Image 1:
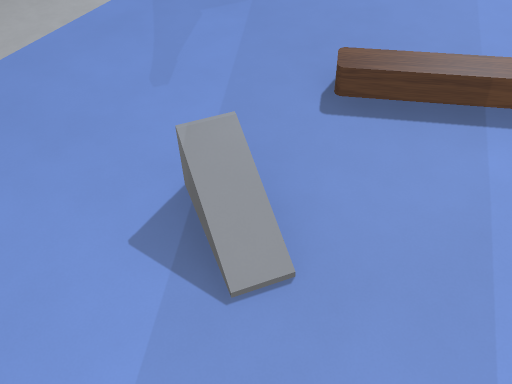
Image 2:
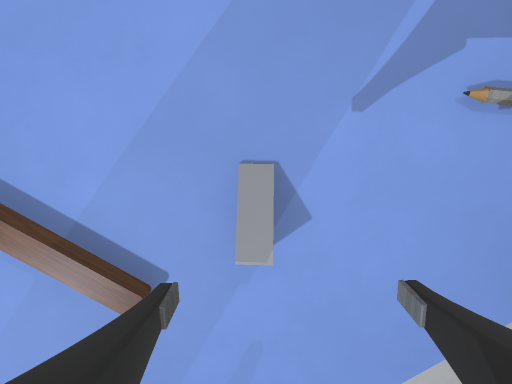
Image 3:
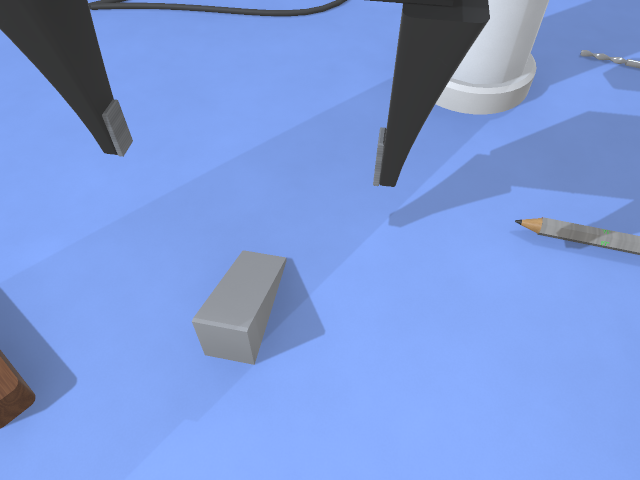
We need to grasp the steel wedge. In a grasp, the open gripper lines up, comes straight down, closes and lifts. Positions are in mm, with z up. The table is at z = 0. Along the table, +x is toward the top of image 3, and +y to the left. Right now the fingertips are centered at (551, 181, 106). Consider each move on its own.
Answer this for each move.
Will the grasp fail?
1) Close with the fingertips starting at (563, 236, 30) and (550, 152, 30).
Yes
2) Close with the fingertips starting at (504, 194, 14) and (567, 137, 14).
Yes
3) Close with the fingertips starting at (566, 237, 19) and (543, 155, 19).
No
